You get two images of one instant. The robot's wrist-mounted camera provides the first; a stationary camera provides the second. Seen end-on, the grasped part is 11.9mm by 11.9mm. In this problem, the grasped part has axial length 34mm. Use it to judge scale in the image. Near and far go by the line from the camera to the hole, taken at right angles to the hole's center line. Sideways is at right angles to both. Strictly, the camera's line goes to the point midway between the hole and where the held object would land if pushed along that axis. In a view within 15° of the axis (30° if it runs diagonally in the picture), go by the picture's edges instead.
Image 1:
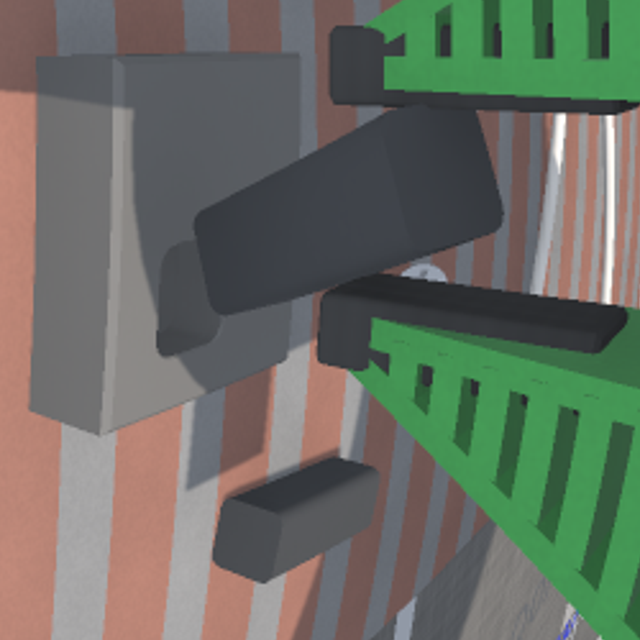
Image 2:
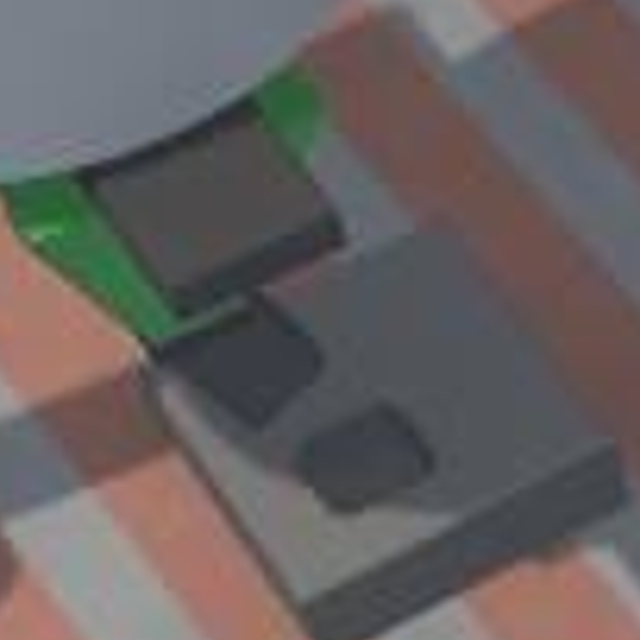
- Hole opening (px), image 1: (193, 296)
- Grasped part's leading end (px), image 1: (246, 255)
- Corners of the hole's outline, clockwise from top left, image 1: (162, 249), (228, 233), (222, 339), (156, 362)
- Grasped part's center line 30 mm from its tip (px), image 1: (416, 184)
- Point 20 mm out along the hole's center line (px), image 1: (336, 324)
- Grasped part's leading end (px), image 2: (279, 380)
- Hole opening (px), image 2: (364, 457)
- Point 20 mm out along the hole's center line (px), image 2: (325, 346)
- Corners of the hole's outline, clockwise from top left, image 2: (283, 447), (390, 394), (444, 468), (337, 523)
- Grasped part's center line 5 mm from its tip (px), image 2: (247, 353)
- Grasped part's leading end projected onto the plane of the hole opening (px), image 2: (300, 436)
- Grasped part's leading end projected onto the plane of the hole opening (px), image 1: (174, 243)
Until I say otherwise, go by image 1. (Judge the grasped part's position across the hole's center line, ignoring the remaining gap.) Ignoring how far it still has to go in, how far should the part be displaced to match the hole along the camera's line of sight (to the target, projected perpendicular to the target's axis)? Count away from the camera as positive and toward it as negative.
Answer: +6 mm
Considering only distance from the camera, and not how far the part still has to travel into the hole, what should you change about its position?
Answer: Move it farther from the camera
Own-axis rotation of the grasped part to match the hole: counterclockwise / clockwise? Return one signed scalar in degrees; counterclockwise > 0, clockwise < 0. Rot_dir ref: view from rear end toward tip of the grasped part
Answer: -0.2
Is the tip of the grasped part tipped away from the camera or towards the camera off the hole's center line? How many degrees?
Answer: Away, 28.8°
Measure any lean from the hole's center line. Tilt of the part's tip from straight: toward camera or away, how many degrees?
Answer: Away, 28.8°
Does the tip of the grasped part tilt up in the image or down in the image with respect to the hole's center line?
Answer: Down
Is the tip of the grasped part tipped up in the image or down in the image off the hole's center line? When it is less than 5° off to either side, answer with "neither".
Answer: Down
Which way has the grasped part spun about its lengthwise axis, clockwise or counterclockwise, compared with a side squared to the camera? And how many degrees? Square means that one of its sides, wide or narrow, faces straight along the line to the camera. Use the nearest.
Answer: Clockwise, 8.1°
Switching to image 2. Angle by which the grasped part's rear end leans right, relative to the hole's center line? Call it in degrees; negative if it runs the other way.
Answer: -26.8
